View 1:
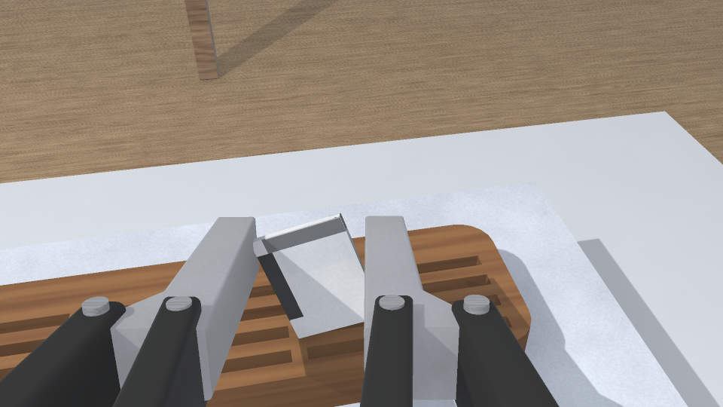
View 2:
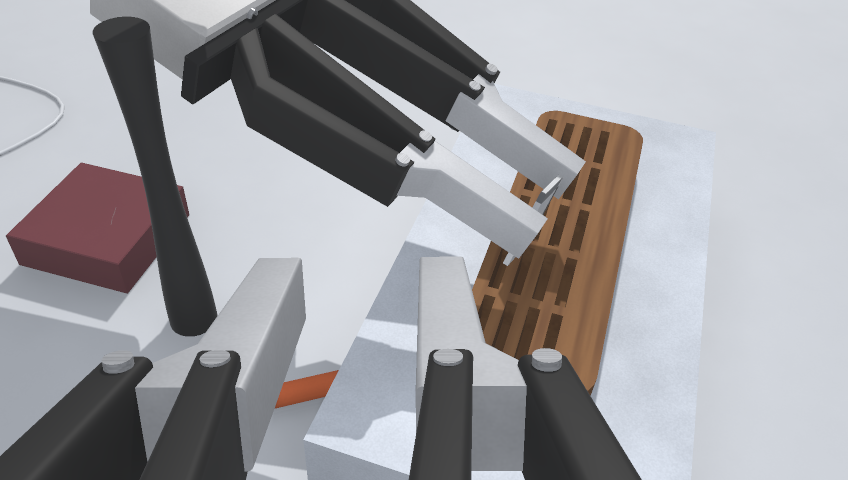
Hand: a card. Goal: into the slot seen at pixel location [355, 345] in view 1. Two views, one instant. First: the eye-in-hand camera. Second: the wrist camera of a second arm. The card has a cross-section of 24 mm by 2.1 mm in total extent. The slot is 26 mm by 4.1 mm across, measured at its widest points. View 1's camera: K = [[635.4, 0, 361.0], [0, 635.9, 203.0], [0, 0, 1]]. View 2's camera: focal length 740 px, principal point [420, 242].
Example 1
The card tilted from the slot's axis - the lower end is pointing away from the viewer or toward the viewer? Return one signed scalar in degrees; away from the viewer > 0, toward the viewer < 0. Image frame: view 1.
-12
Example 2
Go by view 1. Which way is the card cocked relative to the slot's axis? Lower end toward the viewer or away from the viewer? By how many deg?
Toward, 12°
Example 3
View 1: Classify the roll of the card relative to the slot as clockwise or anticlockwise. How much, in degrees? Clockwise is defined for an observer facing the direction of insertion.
Clockwise, 11°
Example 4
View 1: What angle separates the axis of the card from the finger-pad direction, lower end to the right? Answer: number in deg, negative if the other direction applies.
+19
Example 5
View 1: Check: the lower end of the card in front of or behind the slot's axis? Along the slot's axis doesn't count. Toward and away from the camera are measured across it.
Behind
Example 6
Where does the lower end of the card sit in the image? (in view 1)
[340, 325]
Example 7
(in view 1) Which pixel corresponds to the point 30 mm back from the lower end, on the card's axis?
[297, 234]
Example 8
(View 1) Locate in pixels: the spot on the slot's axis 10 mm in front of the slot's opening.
[355, 320]
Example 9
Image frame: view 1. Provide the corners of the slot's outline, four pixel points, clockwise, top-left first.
[306, 347], [401, 332], [404, 344], [308, 359]
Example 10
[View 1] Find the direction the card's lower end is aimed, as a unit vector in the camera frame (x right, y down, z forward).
[0.34, 0.83, 0.43]
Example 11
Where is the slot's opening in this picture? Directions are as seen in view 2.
[501, 264]
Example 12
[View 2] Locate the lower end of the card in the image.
[515, 253]
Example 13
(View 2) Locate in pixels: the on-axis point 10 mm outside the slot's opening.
[504, 245]
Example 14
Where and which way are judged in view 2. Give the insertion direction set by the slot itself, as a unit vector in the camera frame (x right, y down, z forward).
[-0.05, 0.72, 0.69]
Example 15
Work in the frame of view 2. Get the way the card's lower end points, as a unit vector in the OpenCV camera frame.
[-0.36, 0.79, 0.49]
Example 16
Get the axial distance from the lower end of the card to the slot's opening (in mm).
4.2 mm
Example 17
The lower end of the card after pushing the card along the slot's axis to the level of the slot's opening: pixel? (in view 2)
[513, 261]
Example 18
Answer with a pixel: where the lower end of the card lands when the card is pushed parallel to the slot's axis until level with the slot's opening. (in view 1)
[341, 336]
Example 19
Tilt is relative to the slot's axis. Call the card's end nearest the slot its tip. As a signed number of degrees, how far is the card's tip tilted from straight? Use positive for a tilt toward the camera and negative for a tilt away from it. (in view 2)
+16°
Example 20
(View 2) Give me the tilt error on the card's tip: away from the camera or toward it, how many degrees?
Toward the camera, 16°
